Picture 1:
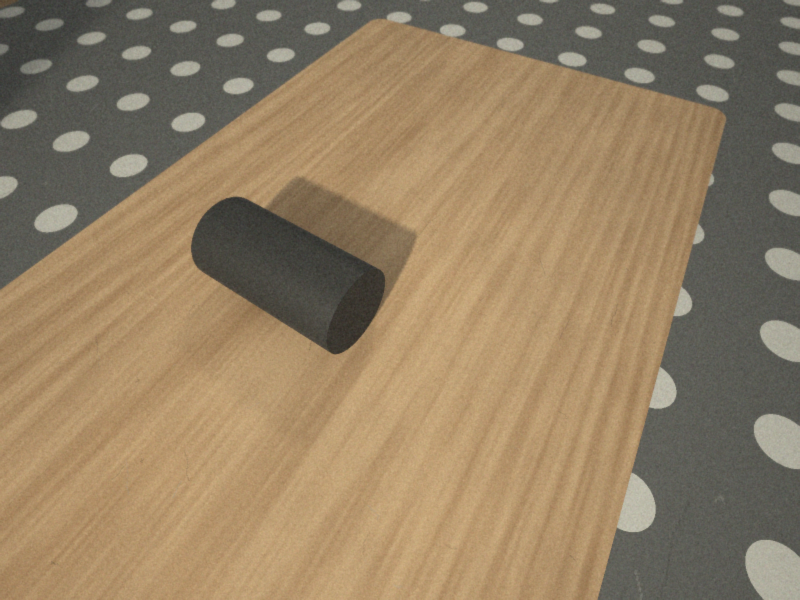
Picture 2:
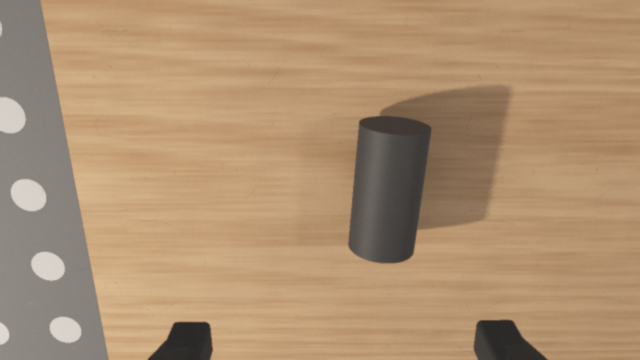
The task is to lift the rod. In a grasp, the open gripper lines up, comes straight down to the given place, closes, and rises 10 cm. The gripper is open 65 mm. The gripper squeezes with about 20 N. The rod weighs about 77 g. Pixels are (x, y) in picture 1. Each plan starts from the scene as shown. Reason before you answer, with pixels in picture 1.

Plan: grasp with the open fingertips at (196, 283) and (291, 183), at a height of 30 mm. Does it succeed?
Way in: clear.
The fingers overlap it by 9 mm from their tips.
They meet a corner or a slope.
That's too steep for friction to hold.
Answer: No.

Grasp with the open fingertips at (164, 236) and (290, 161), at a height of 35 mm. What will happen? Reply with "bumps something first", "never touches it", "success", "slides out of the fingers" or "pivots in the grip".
Way in: clear.
The fingers overlap it by 3 mm from their tips.
They meet a corner or a slope.
That's too steep for friction to hold.
Answer: slides out of the fingers

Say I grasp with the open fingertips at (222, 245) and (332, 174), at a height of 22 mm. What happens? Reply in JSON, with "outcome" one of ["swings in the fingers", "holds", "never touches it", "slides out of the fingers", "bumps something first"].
Way in: a finger hits the rod at (203, 217).
Answer: {"outcome": "bumps something first"}

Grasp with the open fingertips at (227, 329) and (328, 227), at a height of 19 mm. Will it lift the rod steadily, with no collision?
Way in: clear.
The fingers overlap it by 20 mm from their tips.
Width at the pads: 38 mm
Once gripped, the pads press on it head-on.
Weight: about 77 g
Center of mass: (288, 272), 2 mm horizontally from the middle of where it's gripped
The pads can hold that.
Answer: Yes.

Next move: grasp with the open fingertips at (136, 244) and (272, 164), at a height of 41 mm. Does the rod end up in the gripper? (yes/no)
Way in: clear.
Between the pads: nothing. They close 2 mm short of it.
Answer: no

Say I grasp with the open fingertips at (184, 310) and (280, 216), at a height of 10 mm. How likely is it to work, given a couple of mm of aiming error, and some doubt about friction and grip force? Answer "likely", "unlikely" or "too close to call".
Way in: clear.
The fingers overlap it by 28 mm from their tips.
Width at the pads: 38 mm
Once gripped, the pads press on it head-on.
Weight: about 77 g
Center of mass: (288, 272), 32 mm horizontally from the middle of where it's gripped
The pads can hold that.
Answer: likely

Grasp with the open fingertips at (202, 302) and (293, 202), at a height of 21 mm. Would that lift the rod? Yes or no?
Way in: clear.
The fingers overlap it by 17 mm from their tips.
Width at the pads: 39 mm
Once gripped, the pads press on it about 10° from head-on.
Weight: about 77 g
Center of mass: (288, 272), 21 mm horizontally from the middle of where it's gripped
The pads can hold that.
Answer: Yes

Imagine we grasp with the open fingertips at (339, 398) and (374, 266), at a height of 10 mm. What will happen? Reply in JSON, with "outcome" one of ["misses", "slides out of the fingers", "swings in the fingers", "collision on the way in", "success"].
Way in: clear.
The fingers overlap it by 28 mm from their tips.
They meet a corner or a slope.
That's too steep for friction to hold.
Answer: {"outcome": "slides out of the fingers"}
